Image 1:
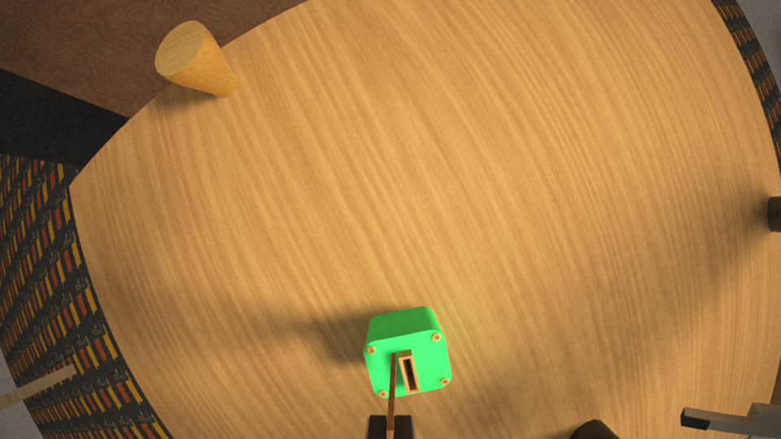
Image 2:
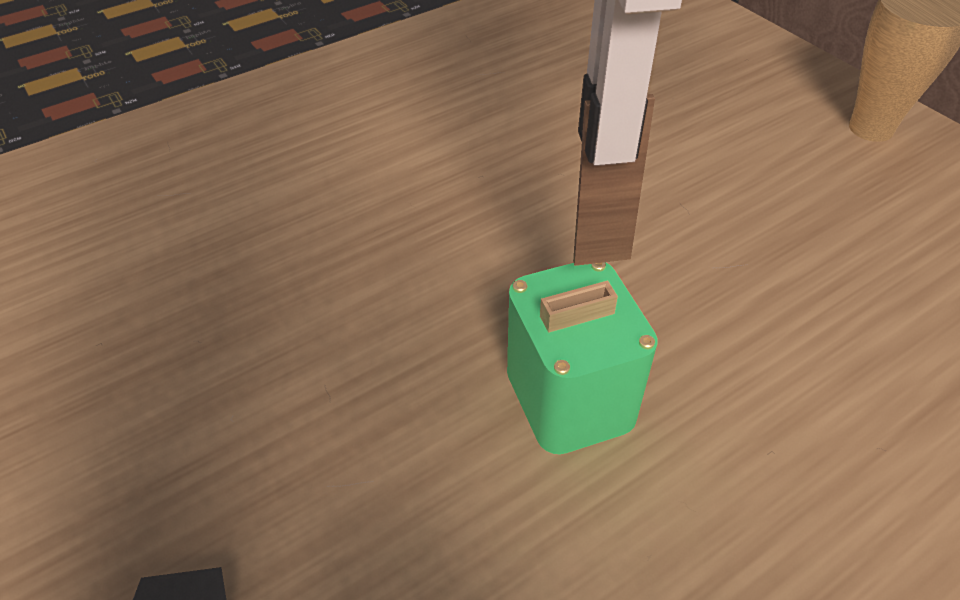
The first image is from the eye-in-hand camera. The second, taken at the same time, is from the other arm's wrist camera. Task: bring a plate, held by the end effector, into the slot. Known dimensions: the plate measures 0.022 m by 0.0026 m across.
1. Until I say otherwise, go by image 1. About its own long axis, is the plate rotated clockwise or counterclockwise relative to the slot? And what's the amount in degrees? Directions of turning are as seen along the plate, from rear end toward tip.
Clockwise, 12°

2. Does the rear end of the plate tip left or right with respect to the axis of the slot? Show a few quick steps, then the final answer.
Tip at x=393, y=368
50 mm back along its center line: x=391, y=419
If it were straight, that would be at x=394, y=417
The difference has a component of 3.6 px left
At about 2.23 px/mm, that's 3.6 / 2.23 = 1.6 mm
Its rear end leans asin(1.6 / 50) = 2° that way, so its tip points right
So: Left

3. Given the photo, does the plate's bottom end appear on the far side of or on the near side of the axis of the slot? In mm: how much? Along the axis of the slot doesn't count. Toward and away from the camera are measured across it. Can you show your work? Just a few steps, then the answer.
Image 1: tip at x=393, y=368, slot at x=409, y=375
Image 2: tip at x=601, y=260, slot at x=579, y=297
Let g be the gap along the axis, d the offset away from image 1's camera, and s the offset to the right in image 1
s ≈ -9.4 mm
In image 1 it looks -5.7 mm out along the axis: 0.5 g + 0.87 d + 0.04 s = -5.7
In image 2 it looks 15.2 mm out along the axis: 0.67 g - 0.28 d - 0.69 s = 15.2
Solving: g = 8.4 mm, d = -11.0 mm
So: Near side, 11.0 mm
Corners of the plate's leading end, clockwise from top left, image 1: x=391, y=352, x=395, y=352, x=395, y=383, x=391, y=383
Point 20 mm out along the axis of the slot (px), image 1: x=411, y=391
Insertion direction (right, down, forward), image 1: [0.00, 0.00, 1.00]
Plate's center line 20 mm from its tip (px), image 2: x=606, y=221
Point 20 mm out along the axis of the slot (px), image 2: x=584, y=261
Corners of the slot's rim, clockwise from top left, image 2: x=548, y=301, x=605, y=285, x=610, y=293, x=552, y=309
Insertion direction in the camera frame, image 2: [0.01, 0.66, 0.75]
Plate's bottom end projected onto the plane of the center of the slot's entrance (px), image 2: x=599, y=275
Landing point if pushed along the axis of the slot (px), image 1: x=393, y=361
